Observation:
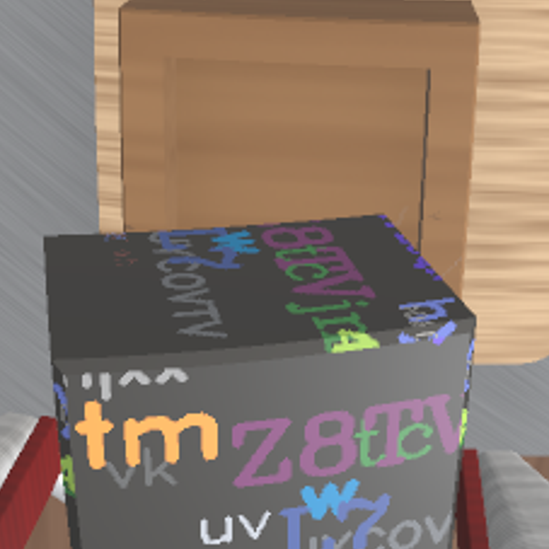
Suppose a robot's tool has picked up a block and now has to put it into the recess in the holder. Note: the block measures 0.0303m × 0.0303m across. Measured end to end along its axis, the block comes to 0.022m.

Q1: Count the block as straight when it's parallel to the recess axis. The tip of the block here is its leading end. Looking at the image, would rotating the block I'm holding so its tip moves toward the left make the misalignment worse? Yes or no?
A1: Yes
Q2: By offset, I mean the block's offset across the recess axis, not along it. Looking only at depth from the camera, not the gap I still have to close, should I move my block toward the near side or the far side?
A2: Toward the near side.
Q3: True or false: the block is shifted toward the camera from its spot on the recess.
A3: False
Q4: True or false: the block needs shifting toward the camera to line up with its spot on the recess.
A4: True
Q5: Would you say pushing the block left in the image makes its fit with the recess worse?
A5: Yes
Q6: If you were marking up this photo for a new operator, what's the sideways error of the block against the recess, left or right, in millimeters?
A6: Left, 3 mm
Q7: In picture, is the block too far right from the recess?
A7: No
